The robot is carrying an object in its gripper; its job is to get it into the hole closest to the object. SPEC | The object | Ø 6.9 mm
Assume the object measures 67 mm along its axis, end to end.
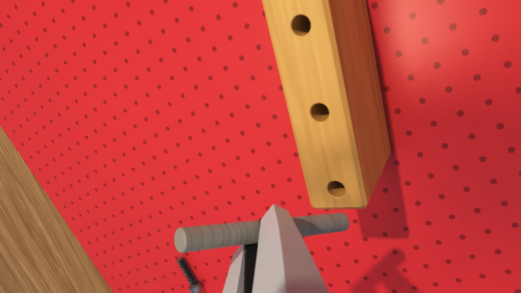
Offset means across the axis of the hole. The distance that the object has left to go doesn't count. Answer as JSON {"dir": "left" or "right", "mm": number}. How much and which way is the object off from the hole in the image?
{"dir": "right", "mm": 8.1}

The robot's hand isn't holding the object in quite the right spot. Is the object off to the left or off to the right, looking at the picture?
It's off to the right.

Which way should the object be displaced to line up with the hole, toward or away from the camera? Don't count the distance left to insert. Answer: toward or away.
toward

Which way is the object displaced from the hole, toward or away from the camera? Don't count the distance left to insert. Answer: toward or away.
away

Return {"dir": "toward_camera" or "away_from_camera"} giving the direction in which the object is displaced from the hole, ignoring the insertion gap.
{"dir": "away_from_camera"}

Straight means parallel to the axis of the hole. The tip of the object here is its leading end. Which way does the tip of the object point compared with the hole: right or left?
Right

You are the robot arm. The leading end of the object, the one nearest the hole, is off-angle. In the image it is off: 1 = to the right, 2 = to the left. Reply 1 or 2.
1

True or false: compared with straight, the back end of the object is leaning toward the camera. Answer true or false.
true
